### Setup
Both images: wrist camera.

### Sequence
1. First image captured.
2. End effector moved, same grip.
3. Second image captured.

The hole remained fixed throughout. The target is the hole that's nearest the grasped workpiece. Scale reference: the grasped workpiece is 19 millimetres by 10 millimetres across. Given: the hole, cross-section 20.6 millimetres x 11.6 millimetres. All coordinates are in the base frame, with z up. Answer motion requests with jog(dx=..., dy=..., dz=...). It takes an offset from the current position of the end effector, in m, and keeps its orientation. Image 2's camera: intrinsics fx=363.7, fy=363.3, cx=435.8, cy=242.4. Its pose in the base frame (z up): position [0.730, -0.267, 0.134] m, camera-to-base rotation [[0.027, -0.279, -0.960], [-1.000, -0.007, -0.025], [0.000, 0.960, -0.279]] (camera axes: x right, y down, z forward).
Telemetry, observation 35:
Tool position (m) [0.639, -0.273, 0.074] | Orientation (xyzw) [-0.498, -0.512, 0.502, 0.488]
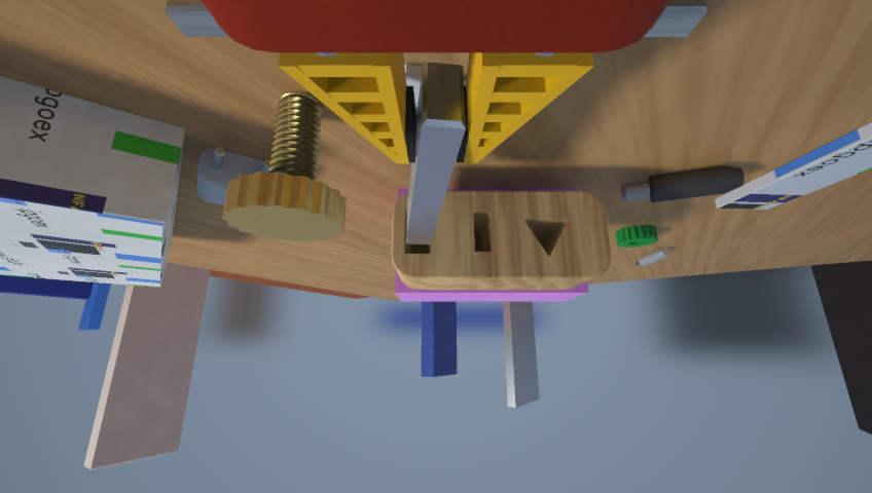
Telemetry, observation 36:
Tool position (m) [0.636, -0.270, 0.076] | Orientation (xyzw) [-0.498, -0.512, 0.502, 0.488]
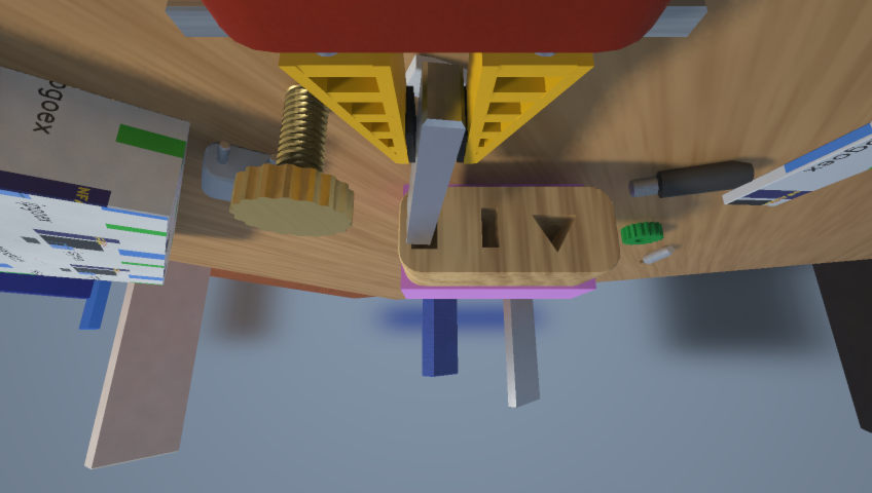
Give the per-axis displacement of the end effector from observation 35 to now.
[-0.003, 0.003, 0.002]
